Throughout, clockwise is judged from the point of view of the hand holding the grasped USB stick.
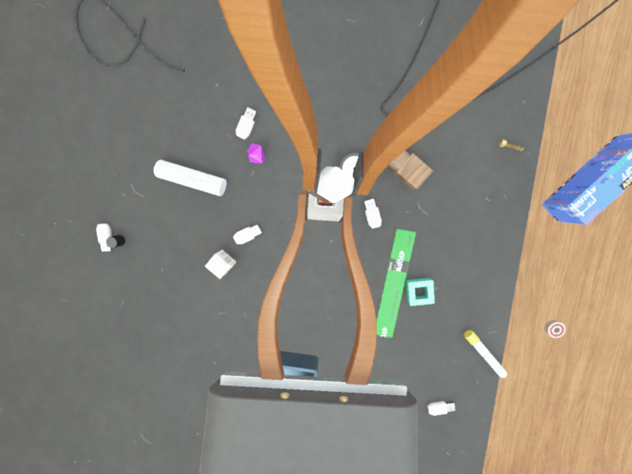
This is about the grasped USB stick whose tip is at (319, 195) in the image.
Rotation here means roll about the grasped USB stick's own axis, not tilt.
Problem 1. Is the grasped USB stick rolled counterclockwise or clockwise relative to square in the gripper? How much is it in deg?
24.4° clockwise
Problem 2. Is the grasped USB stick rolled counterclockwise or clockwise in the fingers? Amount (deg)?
24.4° clockwise
